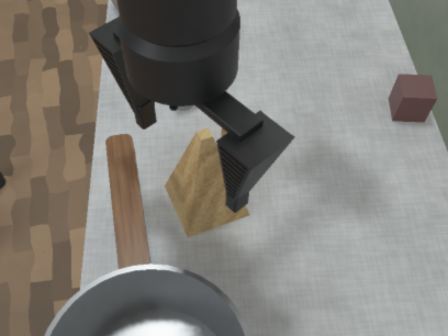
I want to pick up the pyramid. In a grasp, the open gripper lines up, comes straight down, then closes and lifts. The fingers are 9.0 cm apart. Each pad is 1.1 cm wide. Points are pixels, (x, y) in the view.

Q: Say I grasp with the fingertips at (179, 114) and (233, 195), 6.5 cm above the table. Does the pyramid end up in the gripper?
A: Yes.
